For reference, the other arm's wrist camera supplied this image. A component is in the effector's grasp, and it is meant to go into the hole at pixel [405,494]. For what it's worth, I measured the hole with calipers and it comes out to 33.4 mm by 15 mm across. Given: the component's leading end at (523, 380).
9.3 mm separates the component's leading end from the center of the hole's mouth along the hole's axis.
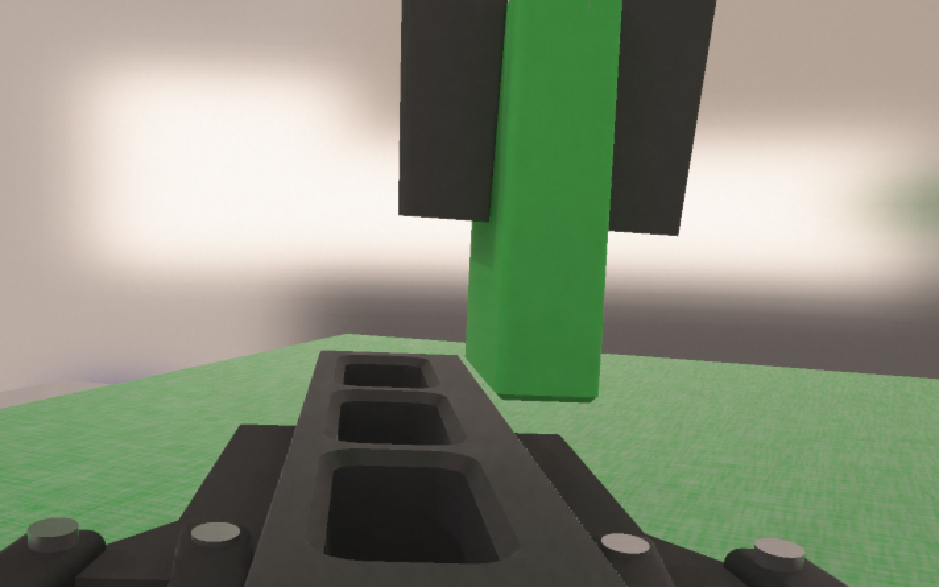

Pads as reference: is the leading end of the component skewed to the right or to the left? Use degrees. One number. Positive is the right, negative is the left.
1.8

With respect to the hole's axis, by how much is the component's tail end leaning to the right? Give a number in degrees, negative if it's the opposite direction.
-0.1

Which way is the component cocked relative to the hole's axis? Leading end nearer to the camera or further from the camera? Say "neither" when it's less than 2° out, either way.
neither

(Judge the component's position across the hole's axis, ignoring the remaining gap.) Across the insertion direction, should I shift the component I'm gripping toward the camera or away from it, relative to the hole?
I should shift it toward the camera.

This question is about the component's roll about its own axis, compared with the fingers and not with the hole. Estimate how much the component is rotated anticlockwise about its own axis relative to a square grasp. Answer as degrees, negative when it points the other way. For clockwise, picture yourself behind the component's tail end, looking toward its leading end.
0.0

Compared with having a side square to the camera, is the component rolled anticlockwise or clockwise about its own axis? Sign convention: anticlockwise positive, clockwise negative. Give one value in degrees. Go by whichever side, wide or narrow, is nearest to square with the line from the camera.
10.4

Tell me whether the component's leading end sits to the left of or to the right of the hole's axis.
Right
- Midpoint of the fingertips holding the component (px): (527, 225)
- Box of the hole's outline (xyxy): [322, 450, 507, 557]
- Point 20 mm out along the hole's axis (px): (414, 292)
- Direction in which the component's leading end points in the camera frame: [-0.04, 1.00, 0.08]
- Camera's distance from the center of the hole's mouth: 9.3 cm
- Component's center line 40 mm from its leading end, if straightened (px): (542, 24)
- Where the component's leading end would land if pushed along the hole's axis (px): (518, 459)
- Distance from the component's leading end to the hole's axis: 21 mm
